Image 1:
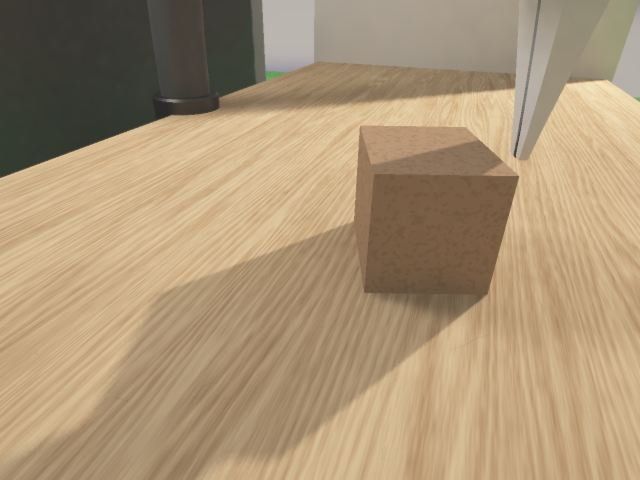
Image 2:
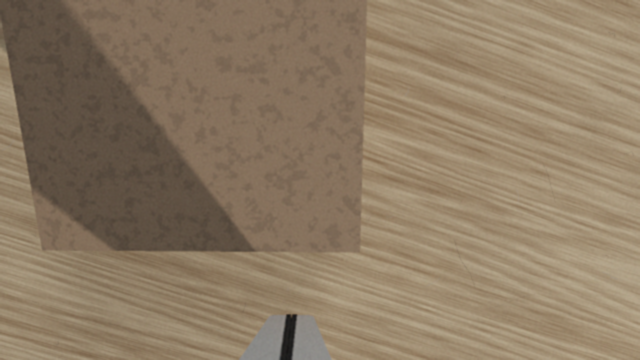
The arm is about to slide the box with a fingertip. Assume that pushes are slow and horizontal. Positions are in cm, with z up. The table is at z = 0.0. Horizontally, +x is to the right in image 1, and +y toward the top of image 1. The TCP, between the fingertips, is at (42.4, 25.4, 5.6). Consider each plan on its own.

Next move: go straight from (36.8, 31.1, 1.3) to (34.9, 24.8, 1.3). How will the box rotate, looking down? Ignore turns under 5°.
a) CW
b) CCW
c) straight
b

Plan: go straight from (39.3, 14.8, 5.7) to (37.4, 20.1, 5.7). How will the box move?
It slides along with almost no turn.

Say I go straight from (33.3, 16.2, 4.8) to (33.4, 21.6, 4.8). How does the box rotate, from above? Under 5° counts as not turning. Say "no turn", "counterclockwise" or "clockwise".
clockwise

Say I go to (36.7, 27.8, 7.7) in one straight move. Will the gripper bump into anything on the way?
Yes
